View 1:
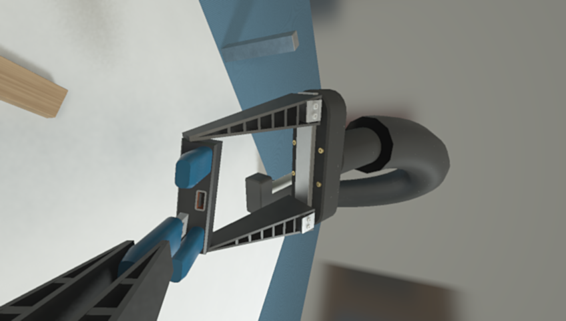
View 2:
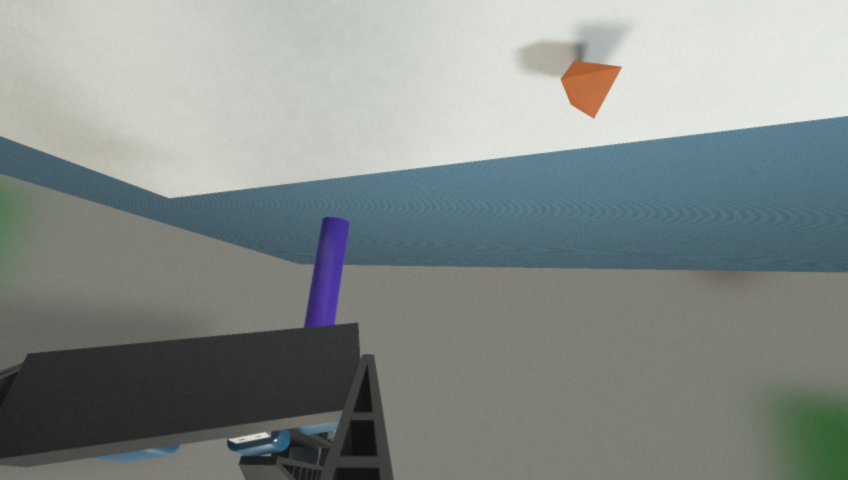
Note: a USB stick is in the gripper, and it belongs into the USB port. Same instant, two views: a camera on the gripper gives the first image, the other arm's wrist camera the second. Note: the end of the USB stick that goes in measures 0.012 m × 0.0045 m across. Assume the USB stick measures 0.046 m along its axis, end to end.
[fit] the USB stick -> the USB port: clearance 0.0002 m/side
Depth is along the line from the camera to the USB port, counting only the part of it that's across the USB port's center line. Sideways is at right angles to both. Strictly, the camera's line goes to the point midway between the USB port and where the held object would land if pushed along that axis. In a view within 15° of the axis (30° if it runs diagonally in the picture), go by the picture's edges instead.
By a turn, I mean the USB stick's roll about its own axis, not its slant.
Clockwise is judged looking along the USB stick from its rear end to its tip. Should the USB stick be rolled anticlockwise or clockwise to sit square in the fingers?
anticlockwise

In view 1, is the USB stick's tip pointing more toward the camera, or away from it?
away

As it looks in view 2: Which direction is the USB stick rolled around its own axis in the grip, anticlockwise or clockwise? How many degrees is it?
12.7 degrees anticlockwise
